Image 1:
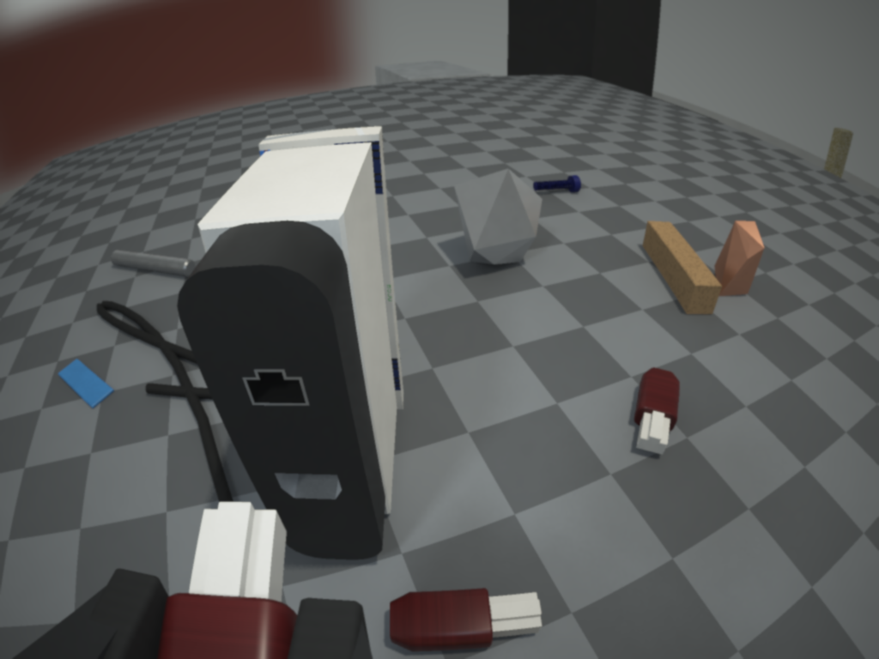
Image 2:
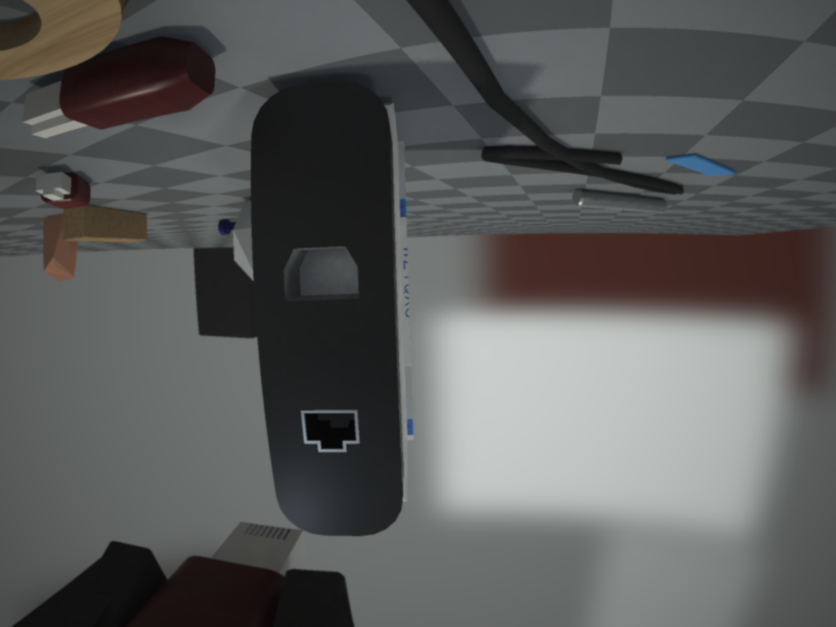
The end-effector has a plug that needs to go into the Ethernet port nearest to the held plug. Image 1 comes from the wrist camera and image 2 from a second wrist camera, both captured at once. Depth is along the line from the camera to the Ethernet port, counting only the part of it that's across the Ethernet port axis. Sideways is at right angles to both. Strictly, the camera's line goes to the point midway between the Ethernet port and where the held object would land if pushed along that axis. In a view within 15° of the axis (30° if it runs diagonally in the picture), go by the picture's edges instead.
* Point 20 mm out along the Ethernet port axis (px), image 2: (314, 462)
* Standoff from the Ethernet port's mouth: 36.5 mm
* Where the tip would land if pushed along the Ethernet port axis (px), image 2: (312, 457)
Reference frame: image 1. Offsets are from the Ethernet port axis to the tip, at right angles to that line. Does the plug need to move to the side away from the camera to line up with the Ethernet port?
Yes
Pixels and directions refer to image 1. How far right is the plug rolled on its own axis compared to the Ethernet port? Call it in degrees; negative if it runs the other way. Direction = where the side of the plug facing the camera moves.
2
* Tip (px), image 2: (273, 540)
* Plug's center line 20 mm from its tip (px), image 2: (227, 612)
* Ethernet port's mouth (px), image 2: (330, 427)
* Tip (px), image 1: (245, 519)
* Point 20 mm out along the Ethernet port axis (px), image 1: (253, 465)
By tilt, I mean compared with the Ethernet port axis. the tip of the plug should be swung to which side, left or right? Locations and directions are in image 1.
right
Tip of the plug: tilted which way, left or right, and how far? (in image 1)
5° to the left
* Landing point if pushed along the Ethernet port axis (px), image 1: (290, 363)
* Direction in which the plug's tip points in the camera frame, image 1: [-0.10, -0.62, 0.78]
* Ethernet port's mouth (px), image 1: (276, 391)
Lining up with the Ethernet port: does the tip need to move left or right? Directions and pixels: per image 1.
Left
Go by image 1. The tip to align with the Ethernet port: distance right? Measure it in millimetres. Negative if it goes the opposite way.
-1.1
